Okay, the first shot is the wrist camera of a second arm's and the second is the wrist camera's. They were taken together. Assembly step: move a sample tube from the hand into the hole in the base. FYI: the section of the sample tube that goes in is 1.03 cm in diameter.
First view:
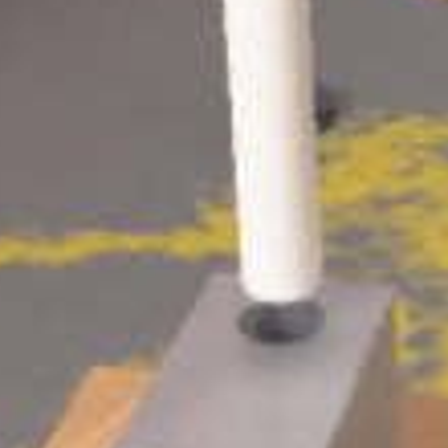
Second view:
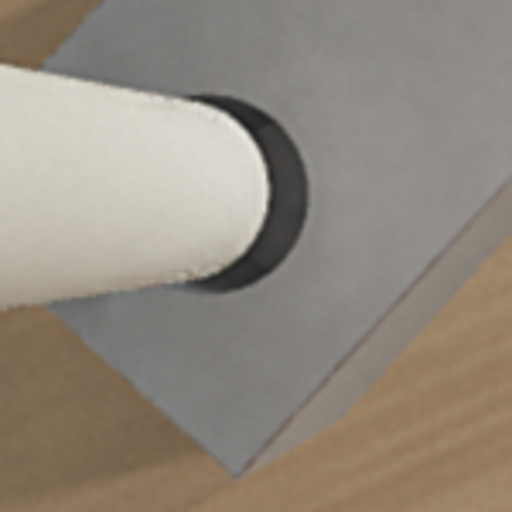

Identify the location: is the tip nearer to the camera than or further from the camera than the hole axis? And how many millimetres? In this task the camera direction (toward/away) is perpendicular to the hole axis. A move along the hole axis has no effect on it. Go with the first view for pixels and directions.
0.0 mm

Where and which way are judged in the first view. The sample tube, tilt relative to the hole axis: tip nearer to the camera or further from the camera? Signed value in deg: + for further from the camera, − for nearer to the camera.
0
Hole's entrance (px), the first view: [282, 320]
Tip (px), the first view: [283, 285]
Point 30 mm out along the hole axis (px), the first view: [270, 113]
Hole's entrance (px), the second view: [208, 194]
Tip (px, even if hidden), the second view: [181, 190]
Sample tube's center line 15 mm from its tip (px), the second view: [107, 189]
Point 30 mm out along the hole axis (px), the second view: [55, 191]
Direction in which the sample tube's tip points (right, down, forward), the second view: [-0.02, 0.00, 1.00]
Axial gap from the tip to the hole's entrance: 5.3 mm
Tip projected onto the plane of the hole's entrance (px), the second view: [203, 191]
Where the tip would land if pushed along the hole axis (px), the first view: [285, 320]
